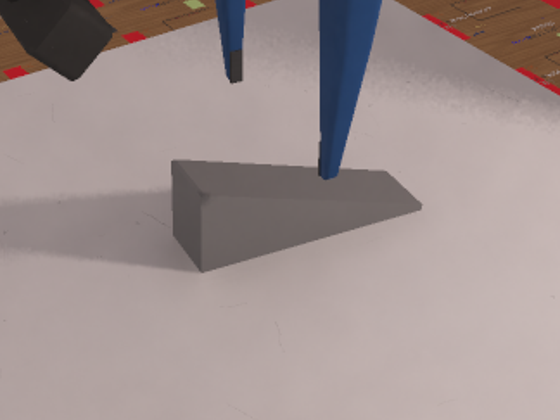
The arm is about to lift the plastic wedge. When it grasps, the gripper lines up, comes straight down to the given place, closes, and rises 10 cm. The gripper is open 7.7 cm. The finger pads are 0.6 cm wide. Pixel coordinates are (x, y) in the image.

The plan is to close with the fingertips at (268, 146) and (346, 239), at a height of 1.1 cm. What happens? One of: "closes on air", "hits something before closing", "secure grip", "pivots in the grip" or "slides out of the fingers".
secure grip
